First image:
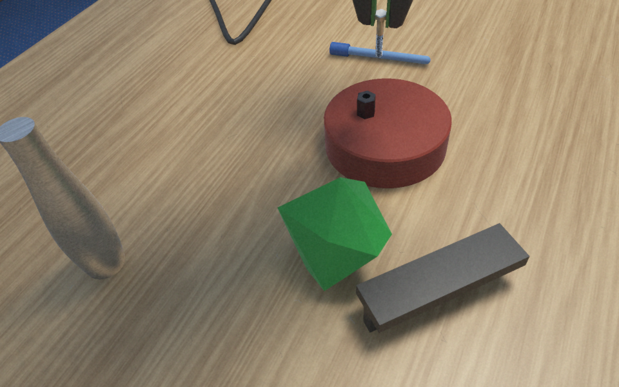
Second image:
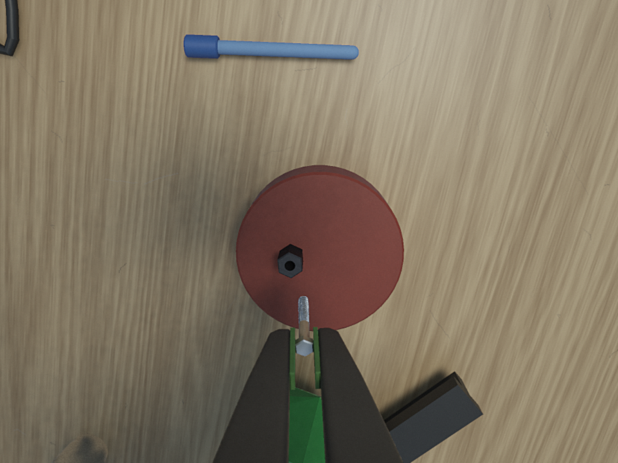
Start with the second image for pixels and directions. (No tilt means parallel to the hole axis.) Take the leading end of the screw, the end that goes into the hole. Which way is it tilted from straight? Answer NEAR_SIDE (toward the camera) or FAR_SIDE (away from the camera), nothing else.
NEAR_SIDE

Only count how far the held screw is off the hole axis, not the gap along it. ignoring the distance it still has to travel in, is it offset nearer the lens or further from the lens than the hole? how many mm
further from the lens, 1 mm

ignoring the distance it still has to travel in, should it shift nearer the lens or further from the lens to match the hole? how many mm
nearer the lens, 1 mm

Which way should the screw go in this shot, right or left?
It should go left.

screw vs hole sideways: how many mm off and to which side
6 mm, right

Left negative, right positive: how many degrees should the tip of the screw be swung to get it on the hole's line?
3°
